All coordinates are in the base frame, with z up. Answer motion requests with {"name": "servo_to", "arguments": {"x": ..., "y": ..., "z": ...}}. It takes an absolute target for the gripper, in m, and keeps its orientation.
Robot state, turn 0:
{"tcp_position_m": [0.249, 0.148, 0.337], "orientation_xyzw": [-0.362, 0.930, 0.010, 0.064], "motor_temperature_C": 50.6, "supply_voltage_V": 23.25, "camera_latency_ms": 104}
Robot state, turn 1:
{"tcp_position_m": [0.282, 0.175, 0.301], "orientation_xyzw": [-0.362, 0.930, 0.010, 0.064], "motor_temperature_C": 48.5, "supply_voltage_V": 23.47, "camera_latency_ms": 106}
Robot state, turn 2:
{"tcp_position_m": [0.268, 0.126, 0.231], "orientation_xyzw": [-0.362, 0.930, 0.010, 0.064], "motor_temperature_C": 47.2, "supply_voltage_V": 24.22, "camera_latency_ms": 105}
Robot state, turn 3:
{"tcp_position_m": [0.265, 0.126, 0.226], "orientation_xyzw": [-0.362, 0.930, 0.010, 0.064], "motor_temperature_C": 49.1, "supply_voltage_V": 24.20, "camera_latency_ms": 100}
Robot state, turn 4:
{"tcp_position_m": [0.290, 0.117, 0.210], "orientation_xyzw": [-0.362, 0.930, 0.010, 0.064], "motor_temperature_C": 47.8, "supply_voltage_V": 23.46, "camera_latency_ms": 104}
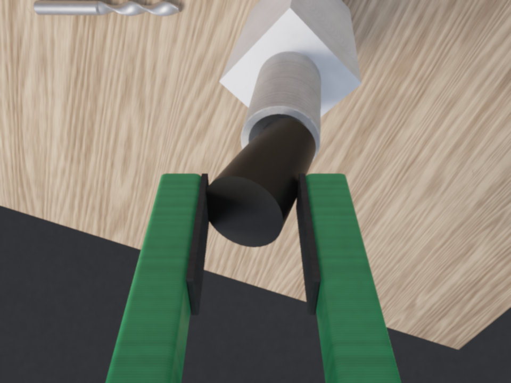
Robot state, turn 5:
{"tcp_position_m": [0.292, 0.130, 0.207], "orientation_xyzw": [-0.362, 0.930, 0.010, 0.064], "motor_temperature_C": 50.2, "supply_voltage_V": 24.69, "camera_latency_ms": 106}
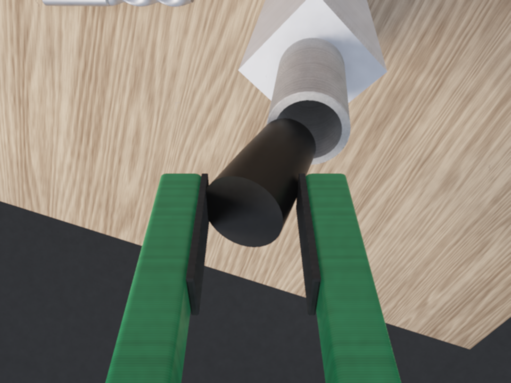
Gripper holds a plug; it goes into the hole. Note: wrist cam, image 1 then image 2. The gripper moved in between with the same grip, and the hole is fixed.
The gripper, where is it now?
[0.292, 0.130, 0.207]

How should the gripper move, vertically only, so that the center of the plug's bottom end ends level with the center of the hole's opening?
{"name": "servo_to", "arguments": {"x": 0.292, "y": 0.130, "z": 0.203}}

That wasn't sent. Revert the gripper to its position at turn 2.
{"name": "servo_to", "arguments": {"x": 0.268, "y": 0.126, "z": 0.231}}

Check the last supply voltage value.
24.69 V

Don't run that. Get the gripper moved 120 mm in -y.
{"name": "servo_to", "arguments": {"x": 0.292, "y": 0.010, "z": 0.207}}
